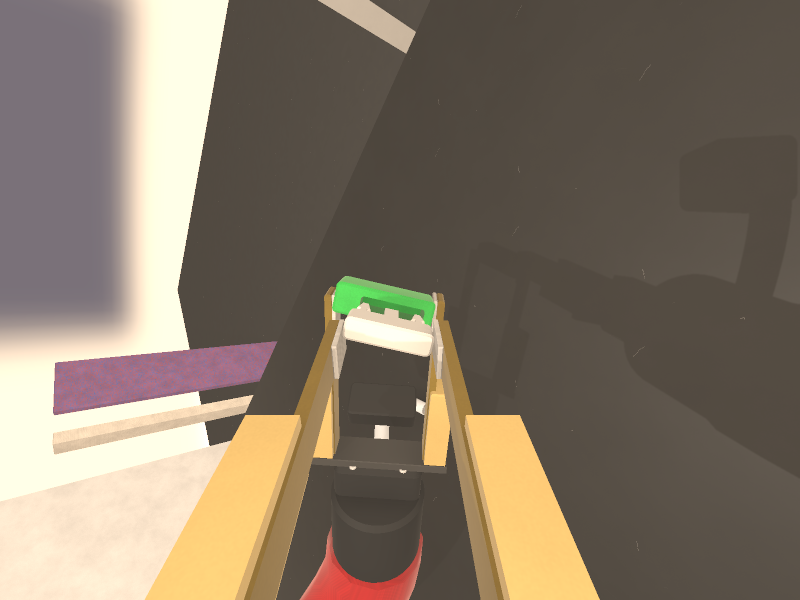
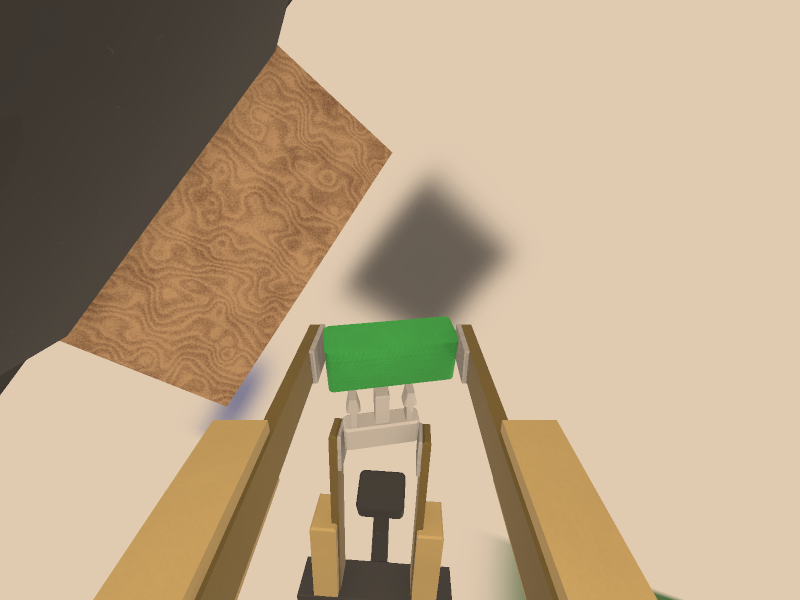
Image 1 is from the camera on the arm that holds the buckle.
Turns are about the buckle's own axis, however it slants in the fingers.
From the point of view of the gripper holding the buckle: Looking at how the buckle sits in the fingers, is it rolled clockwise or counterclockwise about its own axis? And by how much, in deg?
Clockwise, 13 deg

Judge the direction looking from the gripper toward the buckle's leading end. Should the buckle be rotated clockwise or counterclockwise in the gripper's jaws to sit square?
Counterclockwise

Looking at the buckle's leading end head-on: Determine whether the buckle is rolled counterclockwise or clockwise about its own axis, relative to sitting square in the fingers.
Counterclockwise
